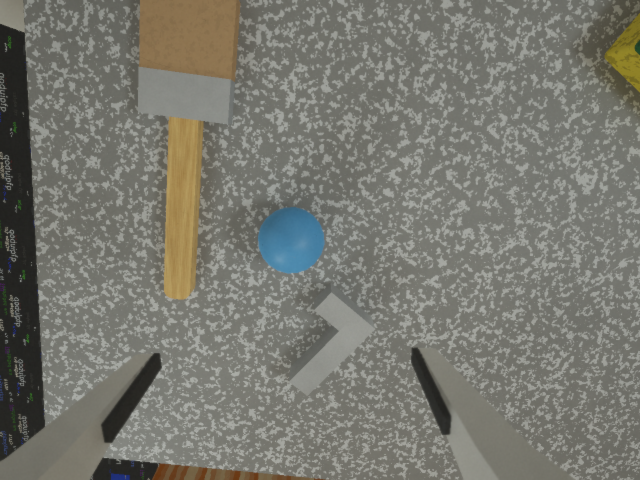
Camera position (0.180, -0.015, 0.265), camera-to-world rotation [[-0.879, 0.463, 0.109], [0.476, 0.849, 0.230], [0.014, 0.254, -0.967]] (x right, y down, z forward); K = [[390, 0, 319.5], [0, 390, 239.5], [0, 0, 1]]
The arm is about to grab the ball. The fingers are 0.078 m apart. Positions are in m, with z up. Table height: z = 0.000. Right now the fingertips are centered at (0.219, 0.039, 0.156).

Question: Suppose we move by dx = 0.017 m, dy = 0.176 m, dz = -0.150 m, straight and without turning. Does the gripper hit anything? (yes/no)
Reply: no

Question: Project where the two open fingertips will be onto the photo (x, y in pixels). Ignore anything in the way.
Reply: (341, 437) and (439, 435)

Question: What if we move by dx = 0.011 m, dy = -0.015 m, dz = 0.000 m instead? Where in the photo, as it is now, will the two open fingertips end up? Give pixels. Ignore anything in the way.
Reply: (104, 335) and (358, 330)

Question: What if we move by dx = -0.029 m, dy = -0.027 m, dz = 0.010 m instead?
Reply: (179, 252) and (473, 246)
